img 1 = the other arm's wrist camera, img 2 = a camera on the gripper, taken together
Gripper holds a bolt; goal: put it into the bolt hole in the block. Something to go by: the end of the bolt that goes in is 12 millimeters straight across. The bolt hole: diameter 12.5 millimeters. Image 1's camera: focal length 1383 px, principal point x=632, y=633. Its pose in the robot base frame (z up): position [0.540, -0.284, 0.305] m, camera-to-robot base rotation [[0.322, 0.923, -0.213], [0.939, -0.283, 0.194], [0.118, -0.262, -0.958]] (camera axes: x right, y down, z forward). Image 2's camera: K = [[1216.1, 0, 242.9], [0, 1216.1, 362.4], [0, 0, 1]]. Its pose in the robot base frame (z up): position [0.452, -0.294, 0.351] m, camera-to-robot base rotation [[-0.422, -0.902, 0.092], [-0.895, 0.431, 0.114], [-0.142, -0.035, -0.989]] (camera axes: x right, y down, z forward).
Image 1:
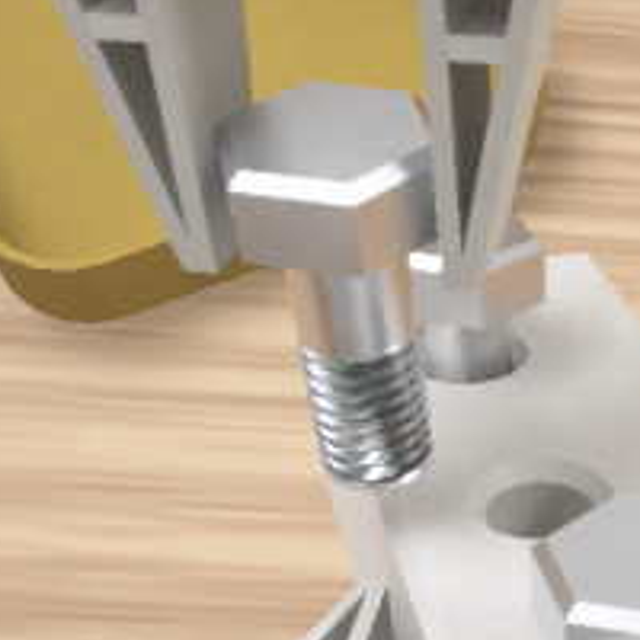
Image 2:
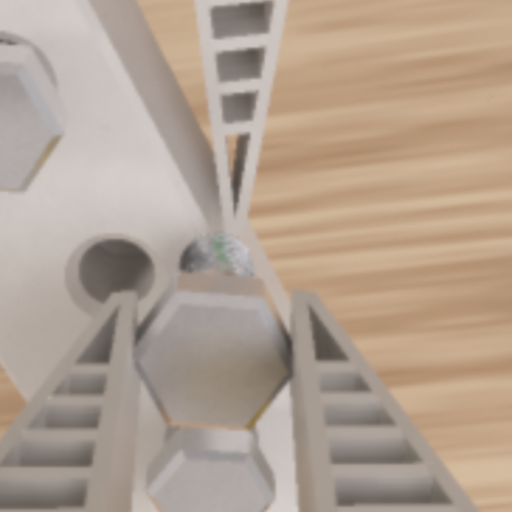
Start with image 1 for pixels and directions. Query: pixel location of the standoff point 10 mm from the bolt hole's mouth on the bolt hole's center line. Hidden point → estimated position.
x=539, y=417

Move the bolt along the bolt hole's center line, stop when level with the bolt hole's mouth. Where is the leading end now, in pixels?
x=383, y=515

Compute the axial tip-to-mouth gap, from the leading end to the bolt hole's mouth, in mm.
7 mm

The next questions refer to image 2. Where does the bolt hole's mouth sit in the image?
x=116, y=279

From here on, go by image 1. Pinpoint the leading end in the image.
x=377, y=456

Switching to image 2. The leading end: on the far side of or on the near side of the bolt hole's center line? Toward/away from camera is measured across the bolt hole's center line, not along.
near side

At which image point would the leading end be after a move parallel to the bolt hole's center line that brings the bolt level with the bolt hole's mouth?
x=216, y=244

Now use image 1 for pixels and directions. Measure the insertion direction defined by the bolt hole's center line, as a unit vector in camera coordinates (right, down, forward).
[-0.03, 0.78, 0.62]

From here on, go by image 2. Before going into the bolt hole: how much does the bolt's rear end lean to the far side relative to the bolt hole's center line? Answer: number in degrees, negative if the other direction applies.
-9

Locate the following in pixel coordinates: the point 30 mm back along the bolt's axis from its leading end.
x=214, y=346

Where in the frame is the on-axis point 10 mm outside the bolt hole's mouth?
x=111, y=311

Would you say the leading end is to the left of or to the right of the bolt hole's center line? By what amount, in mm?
right, 15 mm

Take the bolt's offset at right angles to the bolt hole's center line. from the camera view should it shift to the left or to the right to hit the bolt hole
to the left

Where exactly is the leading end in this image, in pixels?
x=216, y=267

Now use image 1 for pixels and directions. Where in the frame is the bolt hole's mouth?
x=540, y=497

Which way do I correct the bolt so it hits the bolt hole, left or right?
right
